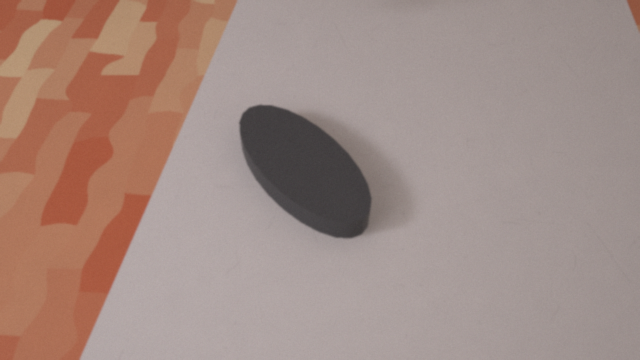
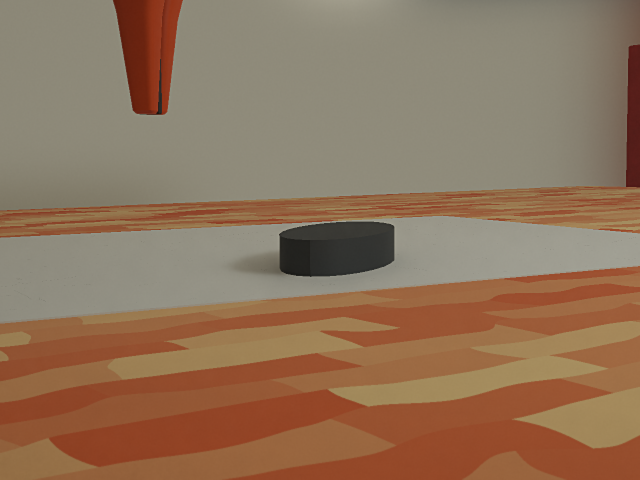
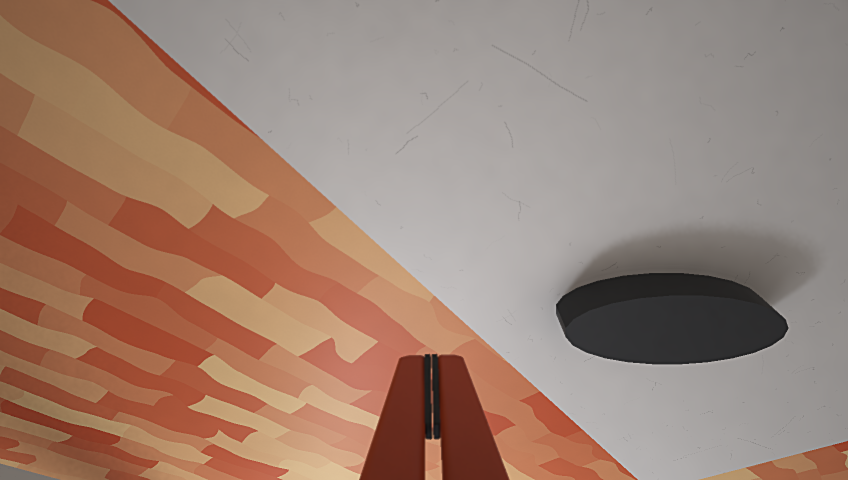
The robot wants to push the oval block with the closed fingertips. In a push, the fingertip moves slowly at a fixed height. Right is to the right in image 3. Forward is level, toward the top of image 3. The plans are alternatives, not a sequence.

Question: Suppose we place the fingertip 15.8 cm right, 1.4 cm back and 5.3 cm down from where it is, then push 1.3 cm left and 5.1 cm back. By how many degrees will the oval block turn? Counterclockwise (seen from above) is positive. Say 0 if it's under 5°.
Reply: -37

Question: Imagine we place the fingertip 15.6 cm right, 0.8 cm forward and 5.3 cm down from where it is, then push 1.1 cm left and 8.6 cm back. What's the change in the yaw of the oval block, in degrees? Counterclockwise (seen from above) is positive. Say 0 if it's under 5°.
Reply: -46

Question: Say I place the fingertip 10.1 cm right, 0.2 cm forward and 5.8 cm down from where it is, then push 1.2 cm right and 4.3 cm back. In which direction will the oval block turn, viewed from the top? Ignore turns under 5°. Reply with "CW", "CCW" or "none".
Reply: none
